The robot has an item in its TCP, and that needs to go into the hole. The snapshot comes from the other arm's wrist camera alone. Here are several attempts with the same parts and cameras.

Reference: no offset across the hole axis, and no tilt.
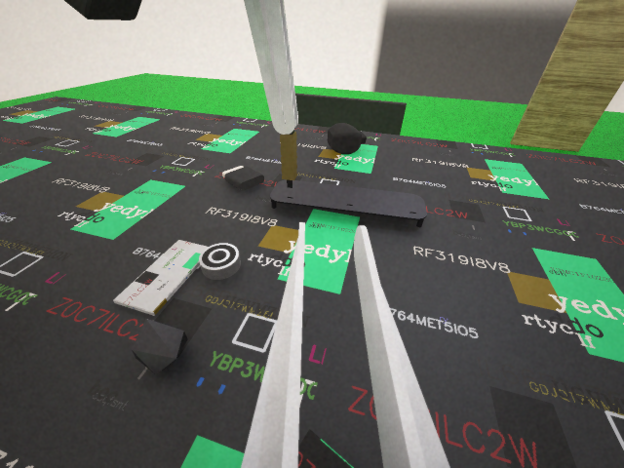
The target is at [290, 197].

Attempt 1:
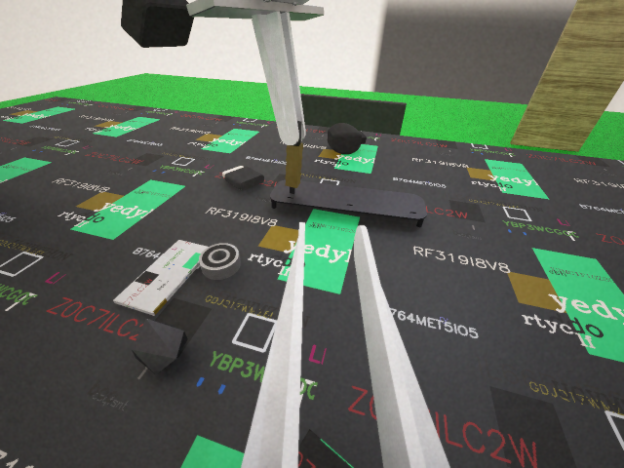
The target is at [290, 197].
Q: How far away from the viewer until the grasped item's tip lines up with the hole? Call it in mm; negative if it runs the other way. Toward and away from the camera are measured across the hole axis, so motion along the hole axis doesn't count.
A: -7.5
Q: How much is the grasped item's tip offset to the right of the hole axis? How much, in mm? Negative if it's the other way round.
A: +2.2
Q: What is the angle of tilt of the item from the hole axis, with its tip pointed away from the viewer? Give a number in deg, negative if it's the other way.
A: +4
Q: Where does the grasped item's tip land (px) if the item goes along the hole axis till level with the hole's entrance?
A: [292, 193]
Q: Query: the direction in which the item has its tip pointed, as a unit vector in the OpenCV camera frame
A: [-0.09, 0.75, 0.65]

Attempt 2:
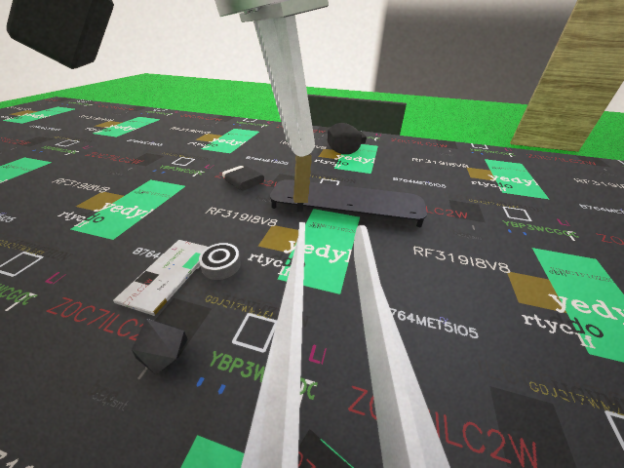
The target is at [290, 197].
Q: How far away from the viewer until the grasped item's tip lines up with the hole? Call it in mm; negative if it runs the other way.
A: +26.5
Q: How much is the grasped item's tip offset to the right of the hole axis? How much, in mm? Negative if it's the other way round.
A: +9.1
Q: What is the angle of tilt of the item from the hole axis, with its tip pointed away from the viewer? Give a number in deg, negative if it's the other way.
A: -10
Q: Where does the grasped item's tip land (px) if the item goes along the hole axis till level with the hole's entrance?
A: [299, 211]
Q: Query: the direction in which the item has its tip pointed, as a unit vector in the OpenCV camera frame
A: [-0.09, 0.89, 0.46]

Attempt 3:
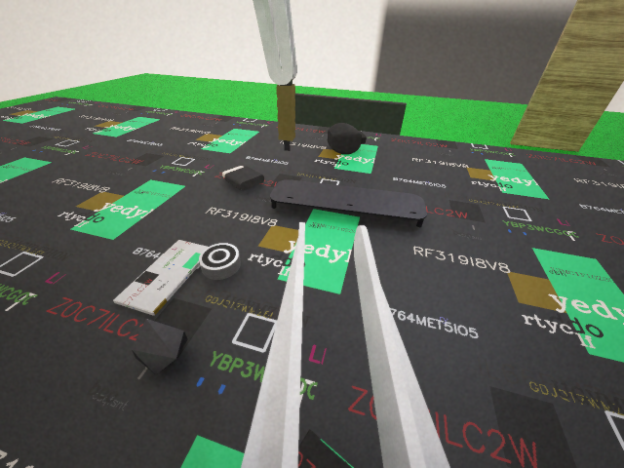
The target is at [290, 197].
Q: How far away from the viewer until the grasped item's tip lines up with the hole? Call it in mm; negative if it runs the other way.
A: -0.3
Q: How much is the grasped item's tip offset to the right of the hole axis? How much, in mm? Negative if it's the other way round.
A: -1.4
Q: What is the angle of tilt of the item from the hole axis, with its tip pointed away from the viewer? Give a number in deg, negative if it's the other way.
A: 0
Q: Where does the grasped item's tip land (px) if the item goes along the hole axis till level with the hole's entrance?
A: [288, 197]
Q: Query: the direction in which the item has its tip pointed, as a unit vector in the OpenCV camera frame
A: [-0.04, 0.79, 0.61]

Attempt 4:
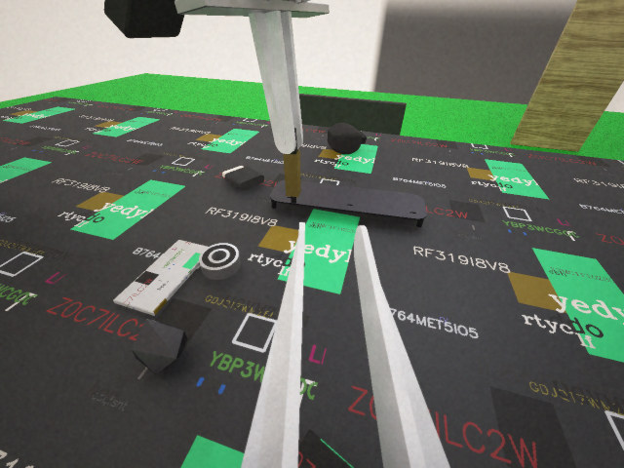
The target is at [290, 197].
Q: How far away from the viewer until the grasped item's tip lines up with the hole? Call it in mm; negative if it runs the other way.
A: +10.1
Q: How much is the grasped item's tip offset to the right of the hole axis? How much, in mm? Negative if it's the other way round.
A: +3.6
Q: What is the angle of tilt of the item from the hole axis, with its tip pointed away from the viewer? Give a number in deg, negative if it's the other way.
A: +5
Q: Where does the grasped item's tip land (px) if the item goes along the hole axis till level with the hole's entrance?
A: [294, 202]
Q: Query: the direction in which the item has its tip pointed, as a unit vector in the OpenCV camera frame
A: [-0.01, 0.74, 0.67]

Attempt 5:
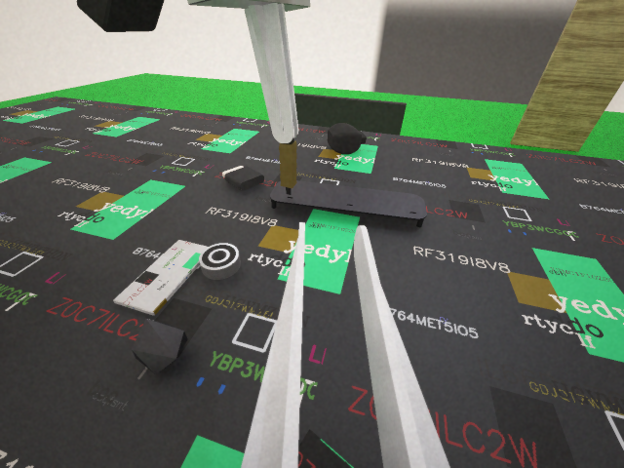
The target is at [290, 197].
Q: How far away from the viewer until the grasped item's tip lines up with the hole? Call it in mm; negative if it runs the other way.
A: +0.5
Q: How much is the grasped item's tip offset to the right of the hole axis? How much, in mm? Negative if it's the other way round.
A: -1.3
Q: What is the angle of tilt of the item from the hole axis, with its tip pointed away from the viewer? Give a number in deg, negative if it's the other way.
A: +2
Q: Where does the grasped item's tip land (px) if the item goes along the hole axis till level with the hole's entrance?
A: [288, 197]
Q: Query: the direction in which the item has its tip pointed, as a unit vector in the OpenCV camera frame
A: [-0.04, 0.78, 0.63]

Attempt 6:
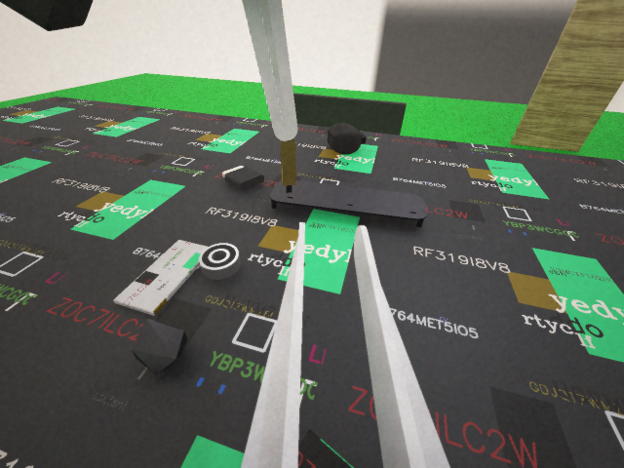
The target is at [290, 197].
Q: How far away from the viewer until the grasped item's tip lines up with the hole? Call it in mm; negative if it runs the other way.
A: +4.7
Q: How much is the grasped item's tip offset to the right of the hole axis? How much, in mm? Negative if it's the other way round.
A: -1.1
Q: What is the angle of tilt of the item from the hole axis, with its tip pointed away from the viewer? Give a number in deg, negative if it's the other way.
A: +2
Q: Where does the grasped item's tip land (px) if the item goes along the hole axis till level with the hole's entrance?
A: [289, 199]
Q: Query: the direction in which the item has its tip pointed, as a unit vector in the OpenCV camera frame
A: [-0.03, 0.77, 0.63]

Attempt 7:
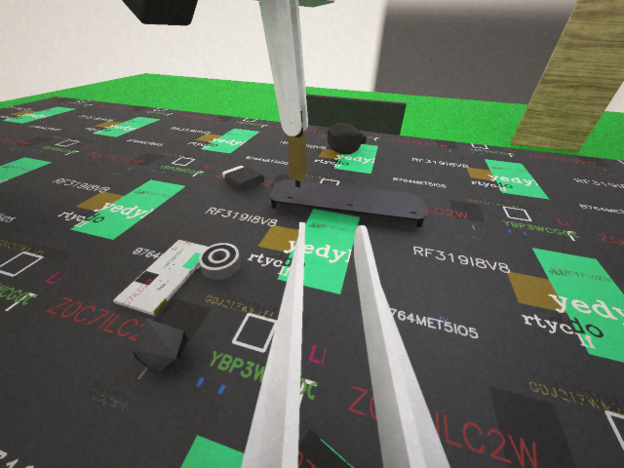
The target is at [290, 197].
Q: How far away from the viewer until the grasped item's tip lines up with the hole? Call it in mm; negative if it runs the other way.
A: -5.6
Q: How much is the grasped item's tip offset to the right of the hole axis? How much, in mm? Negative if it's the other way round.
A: +8.3
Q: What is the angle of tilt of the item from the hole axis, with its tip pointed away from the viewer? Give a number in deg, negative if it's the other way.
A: +3
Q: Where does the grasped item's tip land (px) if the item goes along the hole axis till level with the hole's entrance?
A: [298, 194]
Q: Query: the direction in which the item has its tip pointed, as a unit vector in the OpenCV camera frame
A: [-0.01, 0.76, 0.65]
